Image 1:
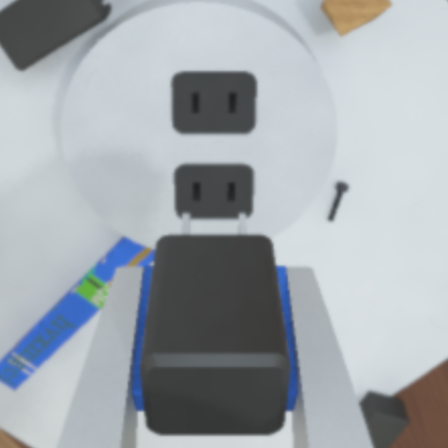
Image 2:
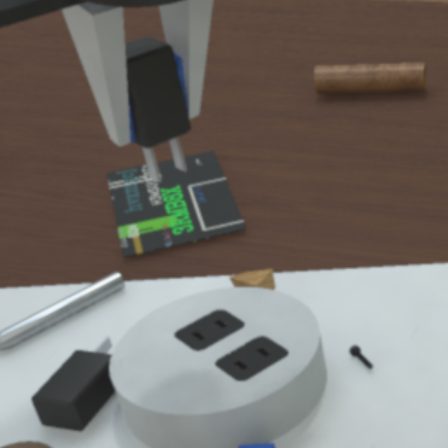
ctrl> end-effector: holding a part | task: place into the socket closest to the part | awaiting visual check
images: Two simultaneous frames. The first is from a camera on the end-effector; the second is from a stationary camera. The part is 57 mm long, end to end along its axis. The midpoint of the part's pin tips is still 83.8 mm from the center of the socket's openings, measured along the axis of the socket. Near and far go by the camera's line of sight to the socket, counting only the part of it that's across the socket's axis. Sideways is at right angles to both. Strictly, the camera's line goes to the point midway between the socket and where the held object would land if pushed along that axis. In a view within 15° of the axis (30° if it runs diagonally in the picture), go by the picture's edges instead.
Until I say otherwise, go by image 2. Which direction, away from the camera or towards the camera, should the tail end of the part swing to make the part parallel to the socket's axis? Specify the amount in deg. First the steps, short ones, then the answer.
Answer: Leading end at [169, 174]
50 mm back along its center line: [140, 63]
If it were straight, that would be at [140, 63]
The difference has a component of 0.1 px away from the camera
At about 0.87 px/mm, that's 0.1 / 0.87 = 0.1 mm
Its tail end leans asin(0.1 / 50) = 0° that way
So: 0 deg
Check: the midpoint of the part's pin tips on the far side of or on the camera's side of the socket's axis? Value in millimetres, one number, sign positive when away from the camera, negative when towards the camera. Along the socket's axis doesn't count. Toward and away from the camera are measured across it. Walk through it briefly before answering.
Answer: Image 2: leading end at [169, 174], socket at [209, 329]
Image 1: leading end at [214, 224], socket at [214, 103]
Let g be the gap along the axis, d the offset away from image 2's camera, and s the offset to the right in image 2
s ≈ 0.0 mm
In image 2 it looks 69.2 mm out along the axis: 0.82 g + 0.57 d = 69.2
In image 1 it looks 27.7 mm out along the axis: 0.33 g - 0.85 d + 0.41 s = 27.7
Solving: g = 84.3 mm, d = 0.1 mm
So: 0.1
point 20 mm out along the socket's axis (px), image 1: [214, 124]
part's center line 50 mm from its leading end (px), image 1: [215, 374]
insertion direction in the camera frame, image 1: [0.00, -0.58, 0.81]
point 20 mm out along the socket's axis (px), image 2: [200, 295]
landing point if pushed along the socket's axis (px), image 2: [209, 329]
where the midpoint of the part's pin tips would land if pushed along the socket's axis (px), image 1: [214, 103]
